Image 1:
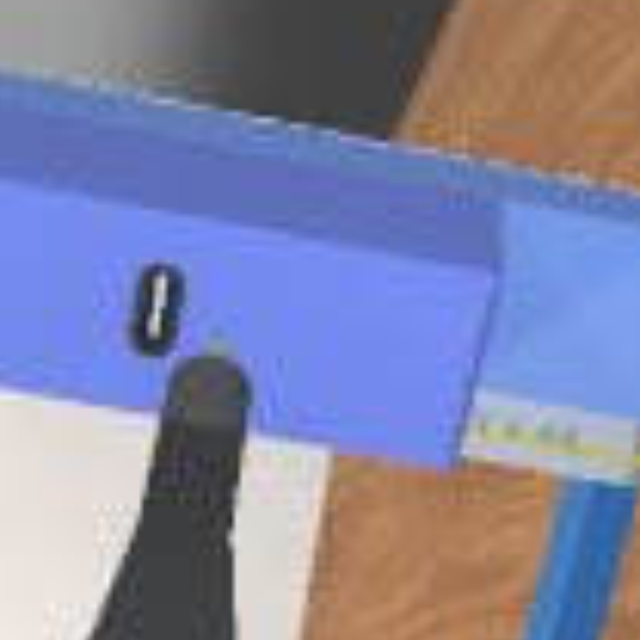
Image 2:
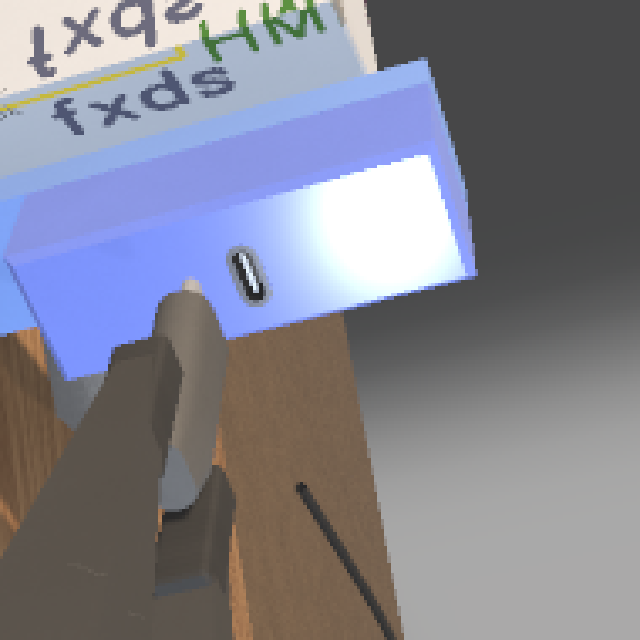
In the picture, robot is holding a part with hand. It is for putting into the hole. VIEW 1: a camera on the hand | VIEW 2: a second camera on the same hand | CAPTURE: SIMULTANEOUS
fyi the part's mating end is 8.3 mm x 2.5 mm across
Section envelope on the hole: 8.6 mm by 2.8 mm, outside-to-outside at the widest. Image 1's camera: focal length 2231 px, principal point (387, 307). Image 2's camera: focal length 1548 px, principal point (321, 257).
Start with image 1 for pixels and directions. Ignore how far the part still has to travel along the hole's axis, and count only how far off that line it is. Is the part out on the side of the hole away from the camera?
Yes

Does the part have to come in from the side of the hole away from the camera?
Yes

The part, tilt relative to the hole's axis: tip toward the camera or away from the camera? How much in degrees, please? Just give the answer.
toward, 2°

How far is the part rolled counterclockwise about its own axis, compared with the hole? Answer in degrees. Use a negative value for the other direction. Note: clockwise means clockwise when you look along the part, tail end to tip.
-1
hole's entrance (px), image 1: (156, 311)
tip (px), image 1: (212, 372)
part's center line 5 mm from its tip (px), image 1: (206, 400)
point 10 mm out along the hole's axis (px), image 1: (145, 360)
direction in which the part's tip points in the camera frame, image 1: [0.03, -0.49, 0.87]
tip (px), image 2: (198, 302)
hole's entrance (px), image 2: (249, 276)
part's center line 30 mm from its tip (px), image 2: (174, 431)
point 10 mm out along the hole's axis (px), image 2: (245, 315)
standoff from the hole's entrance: 6.7 mm
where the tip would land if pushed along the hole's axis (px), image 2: (202, 276)
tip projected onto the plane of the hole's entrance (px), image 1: (218, 339)

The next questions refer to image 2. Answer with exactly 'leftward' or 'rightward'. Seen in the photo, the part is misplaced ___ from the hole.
leftward

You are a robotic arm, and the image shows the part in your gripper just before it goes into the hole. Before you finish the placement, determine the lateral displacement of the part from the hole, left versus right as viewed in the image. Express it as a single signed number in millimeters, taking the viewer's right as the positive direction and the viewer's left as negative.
-6.5 mm
